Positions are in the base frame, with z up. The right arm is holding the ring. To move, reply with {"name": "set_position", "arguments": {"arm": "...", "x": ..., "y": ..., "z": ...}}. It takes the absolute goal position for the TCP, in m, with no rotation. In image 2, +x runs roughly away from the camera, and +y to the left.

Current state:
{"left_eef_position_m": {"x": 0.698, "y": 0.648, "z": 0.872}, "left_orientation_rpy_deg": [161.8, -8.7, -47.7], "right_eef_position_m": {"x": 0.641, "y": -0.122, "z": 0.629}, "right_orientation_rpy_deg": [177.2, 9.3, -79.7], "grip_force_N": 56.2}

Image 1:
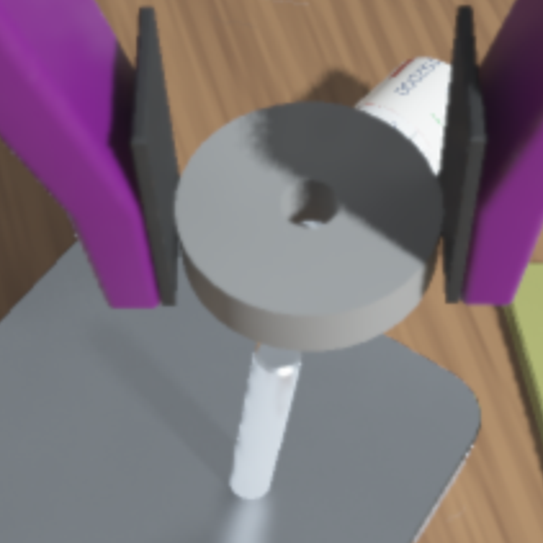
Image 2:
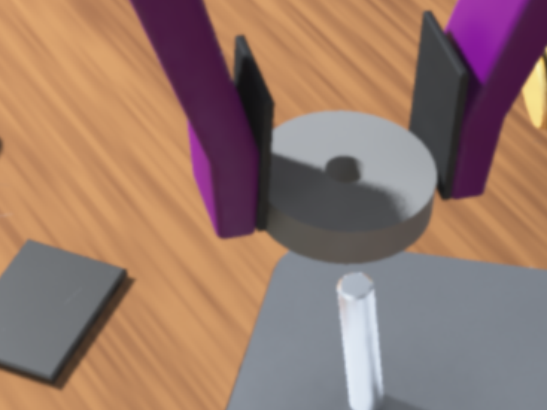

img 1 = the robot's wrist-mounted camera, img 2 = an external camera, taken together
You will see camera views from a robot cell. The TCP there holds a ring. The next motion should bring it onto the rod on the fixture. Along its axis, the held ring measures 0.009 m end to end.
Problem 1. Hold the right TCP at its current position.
{"name": "set_position", "arguments": {"arm": "right", "x": 0.641, "y": -0.122, "z": 0.629}}
